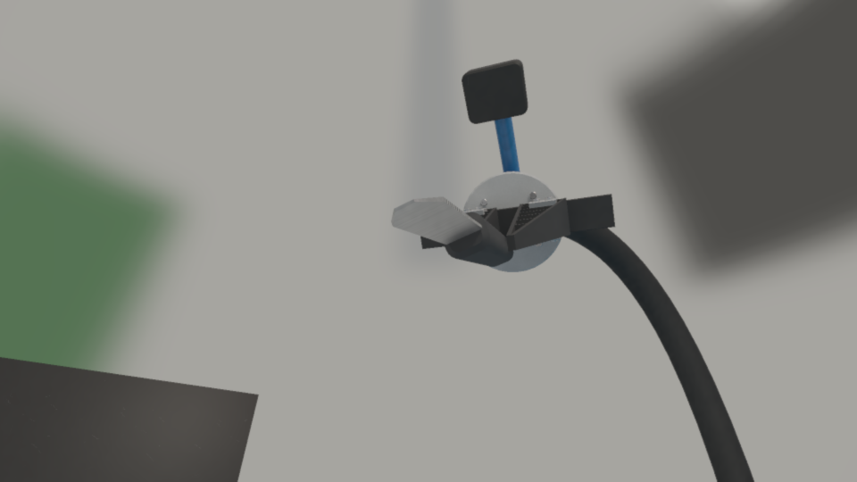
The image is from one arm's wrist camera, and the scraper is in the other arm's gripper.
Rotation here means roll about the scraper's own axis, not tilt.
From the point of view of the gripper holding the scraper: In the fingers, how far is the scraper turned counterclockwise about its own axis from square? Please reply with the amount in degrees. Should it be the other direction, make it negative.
-17
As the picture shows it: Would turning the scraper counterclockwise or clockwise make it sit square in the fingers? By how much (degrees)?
Clockwise, 17 degrees
